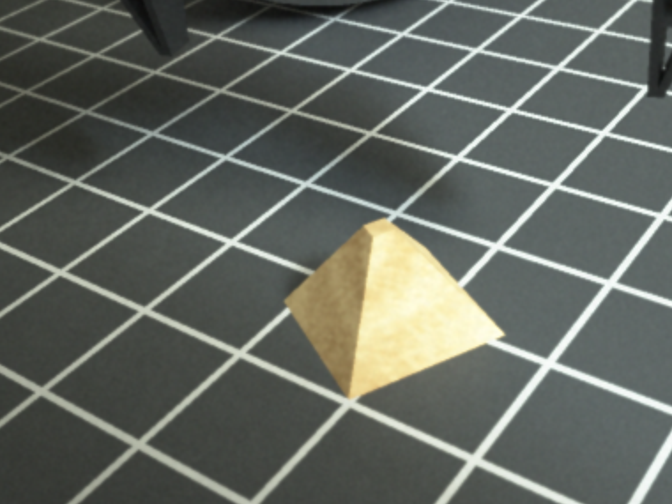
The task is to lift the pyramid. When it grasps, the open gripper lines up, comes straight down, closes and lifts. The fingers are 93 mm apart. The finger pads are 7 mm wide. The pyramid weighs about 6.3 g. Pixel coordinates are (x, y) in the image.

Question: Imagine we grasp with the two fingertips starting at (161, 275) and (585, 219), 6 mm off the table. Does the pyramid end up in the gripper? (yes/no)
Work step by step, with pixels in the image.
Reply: Way in: clear.
The fingers overlap it by 4 mm from their tips.
They meet a corner or a slope.
That's too steep for friction to hold.
Answer: no
